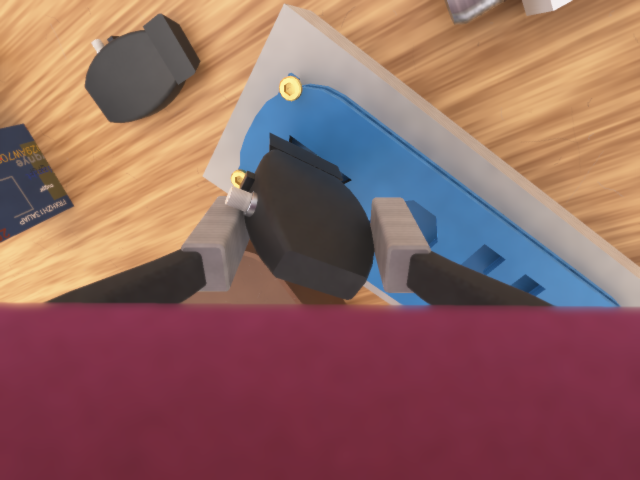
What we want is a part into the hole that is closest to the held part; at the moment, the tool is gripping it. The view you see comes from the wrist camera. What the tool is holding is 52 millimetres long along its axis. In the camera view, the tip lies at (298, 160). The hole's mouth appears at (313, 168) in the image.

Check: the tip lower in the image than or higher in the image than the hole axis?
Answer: higher
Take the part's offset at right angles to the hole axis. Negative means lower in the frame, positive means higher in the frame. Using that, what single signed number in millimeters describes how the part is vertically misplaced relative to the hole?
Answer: +4.3 mm
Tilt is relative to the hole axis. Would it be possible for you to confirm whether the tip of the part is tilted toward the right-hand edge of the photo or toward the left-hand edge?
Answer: It is tilted toward the left-hand edge.
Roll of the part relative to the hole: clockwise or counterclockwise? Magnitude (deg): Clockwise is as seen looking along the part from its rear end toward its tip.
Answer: counterclockwise, 3°
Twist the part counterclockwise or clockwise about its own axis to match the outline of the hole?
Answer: clockwise
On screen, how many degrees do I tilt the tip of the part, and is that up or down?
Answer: 7°, down
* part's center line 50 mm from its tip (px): (320, 270)
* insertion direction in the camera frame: [0.21, -0.48, 0.85]
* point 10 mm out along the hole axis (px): (305, 179)
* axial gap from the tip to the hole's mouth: 6.3 mm
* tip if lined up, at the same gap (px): (308, 175)
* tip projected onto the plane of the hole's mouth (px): (303, 154)
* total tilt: 22°
